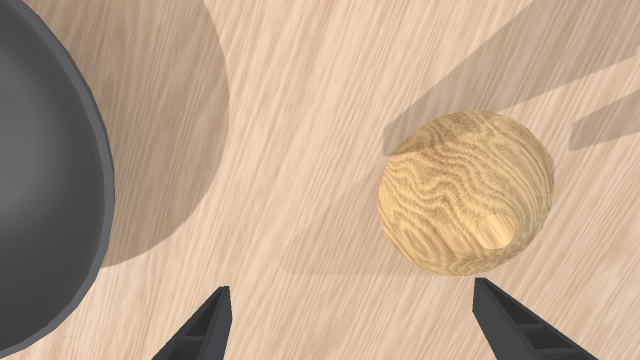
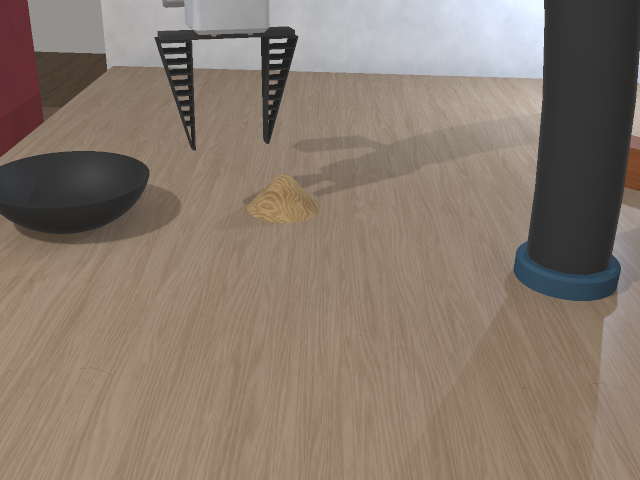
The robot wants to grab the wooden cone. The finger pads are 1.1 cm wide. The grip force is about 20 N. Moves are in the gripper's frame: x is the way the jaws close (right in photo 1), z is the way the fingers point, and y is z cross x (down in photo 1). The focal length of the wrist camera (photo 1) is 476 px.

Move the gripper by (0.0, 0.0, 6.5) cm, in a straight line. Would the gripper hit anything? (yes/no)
yes

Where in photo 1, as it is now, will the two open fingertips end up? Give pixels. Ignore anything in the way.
(254, 218) and (424, 212)

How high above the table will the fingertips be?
1.1 cm

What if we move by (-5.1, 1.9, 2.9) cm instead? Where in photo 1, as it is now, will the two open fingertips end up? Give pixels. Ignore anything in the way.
(108, 308) and (306, 301)
